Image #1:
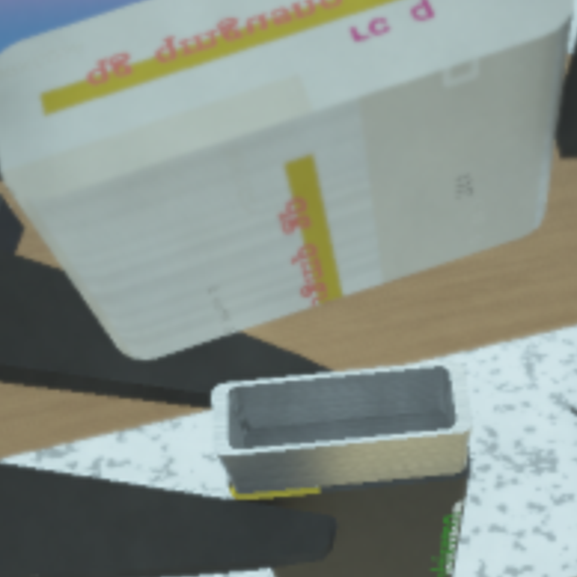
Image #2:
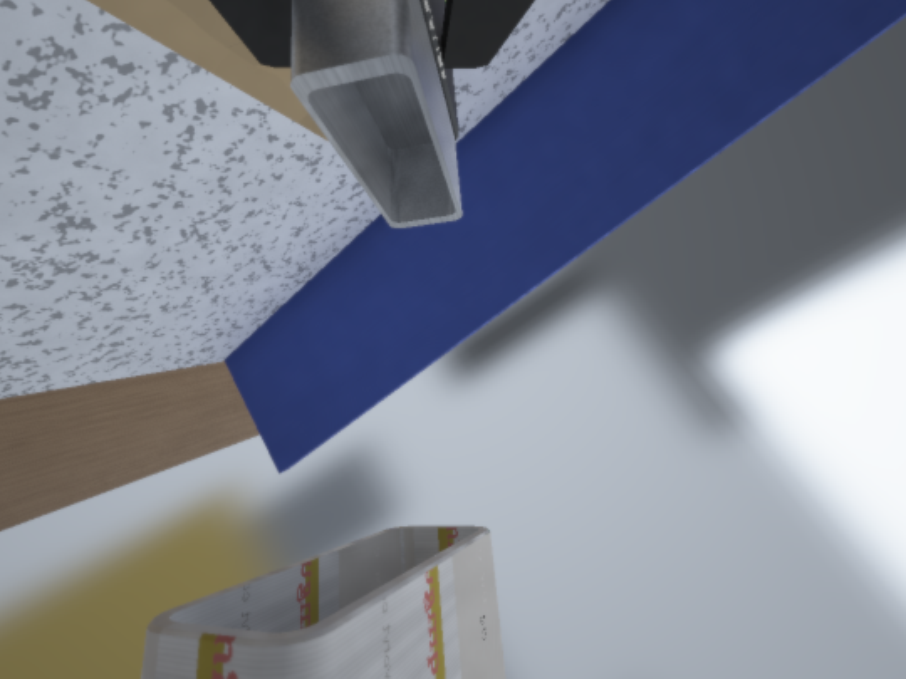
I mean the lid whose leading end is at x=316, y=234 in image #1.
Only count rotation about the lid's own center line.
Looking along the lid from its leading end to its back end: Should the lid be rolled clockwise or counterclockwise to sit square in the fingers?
counterclockwise

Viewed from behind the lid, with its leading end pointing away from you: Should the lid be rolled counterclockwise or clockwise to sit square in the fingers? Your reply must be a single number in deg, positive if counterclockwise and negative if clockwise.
-13

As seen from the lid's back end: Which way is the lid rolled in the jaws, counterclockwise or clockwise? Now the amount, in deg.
counterclockwise, 13°

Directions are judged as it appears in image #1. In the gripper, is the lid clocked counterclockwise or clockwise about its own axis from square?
counterclockwise
